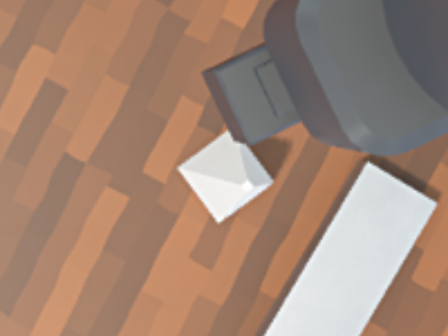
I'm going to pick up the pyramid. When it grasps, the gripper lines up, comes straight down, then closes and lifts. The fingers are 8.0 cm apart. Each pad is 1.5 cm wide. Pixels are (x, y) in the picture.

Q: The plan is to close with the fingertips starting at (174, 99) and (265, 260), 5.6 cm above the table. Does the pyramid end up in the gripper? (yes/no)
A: yes
